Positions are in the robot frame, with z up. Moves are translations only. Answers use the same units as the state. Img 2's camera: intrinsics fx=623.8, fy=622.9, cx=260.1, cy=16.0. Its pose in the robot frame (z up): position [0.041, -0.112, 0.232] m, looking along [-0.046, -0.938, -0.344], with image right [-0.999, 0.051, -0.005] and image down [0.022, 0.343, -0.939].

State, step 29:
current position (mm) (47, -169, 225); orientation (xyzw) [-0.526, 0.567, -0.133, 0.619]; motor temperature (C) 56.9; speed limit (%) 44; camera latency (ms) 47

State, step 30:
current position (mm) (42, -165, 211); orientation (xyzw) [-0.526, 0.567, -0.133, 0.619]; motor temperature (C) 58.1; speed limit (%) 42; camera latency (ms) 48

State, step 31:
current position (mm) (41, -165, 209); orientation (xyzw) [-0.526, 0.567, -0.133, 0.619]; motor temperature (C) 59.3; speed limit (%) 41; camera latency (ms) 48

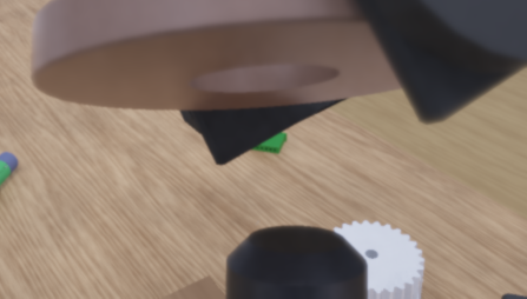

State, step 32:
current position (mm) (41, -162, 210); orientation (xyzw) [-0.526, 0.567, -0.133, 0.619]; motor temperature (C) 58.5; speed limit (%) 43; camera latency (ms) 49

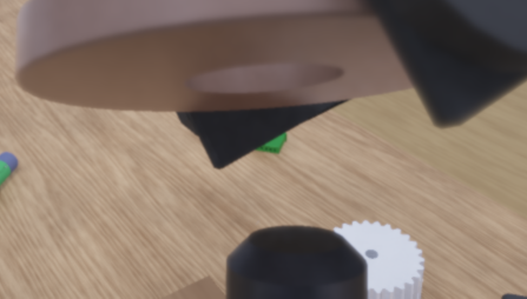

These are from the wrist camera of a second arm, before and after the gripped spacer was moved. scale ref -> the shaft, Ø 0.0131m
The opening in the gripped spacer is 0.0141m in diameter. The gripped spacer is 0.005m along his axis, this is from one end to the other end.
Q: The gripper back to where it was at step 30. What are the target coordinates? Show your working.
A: Now at (41, -162, 210)
Move by (1, -3, 1)
x: 41 + 1 = 42
y: -162 - 3 = -165
z: 210 + 1 = 211
=> (42, -165, 211)

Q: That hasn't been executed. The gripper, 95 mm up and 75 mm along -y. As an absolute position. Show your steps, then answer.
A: Now at (41, -162, 210)
Move by (0, -75, 95)
x: 41 + 0 = 41
y: -162 - 75 = -237
z: 210 + 95 = 305
=> (41, -237, 305)
